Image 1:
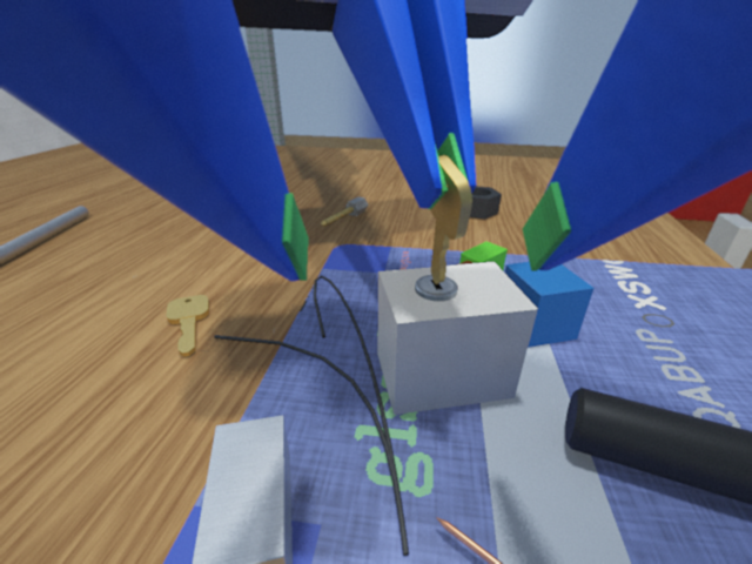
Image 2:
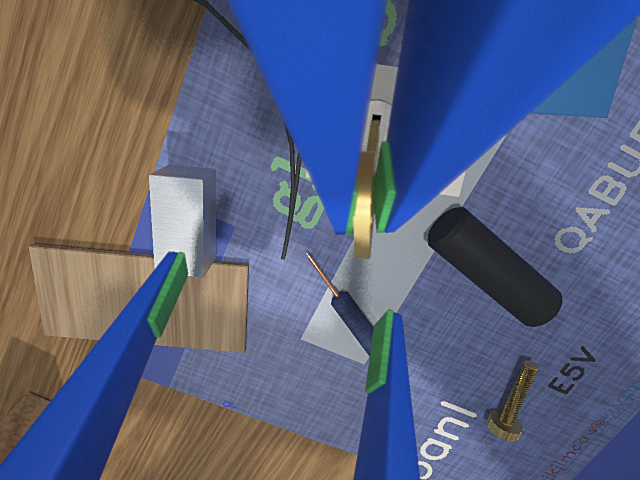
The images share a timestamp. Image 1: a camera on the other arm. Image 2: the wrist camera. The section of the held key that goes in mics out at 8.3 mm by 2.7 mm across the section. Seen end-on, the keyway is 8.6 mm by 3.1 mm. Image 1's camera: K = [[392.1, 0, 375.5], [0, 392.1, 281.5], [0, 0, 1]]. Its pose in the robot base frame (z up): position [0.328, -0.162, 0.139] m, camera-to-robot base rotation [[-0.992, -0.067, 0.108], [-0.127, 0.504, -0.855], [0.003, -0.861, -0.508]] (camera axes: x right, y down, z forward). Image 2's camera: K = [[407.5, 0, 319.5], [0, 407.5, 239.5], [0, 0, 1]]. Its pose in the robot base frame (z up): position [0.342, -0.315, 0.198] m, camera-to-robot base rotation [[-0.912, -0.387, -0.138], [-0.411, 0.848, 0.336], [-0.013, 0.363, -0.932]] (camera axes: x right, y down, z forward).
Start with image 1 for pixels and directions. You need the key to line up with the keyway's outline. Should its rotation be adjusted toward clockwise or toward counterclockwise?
It should be adjusted toward clockwise.

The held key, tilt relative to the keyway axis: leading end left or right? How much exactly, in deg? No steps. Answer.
Left, 1 deg

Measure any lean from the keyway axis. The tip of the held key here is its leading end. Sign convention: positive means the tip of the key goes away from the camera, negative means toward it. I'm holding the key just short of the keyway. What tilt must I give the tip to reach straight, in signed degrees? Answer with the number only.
-21

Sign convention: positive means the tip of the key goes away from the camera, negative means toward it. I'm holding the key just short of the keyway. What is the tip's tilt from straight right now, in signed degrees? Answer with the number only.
21

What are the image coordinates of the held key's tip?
(436, 281)

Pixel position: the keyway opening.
(436, 284)

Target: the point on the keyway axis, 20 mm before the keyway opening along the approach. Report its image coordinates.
(440, 241)

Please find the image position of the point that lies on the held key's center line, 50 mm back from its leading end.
(449, 185)

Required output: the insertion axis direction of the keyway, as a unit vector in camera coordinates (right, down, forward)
[0.00, 0.86, 0.51]

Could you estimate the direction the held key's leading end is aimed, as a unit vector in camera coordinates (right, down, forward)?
[0.04, 0.62, 0.79]

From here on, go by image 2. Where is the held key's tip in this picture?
(375, 128)

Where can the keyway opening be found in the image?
(374, 127)

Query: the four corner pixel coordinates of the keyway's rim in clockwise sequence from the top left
(372, 113), (381, 115), (377, 140), (368, 139)

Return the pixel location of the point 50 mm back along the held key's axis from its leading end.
(363, 217)

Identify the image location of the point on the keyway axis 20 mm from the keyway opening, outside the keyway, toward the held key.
(382, 134)

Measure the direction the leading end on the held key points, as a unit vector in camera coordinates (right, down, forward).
[0.16, -0.65, 0.74]

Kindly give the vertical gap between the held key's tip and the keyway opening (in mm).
1.8 mm

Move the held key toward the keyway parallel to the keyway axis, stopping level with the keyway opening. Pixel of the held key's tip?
(374, 127)

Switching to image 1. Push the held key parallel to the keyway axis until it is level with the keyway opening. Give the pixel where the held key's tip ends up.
(436, 284)
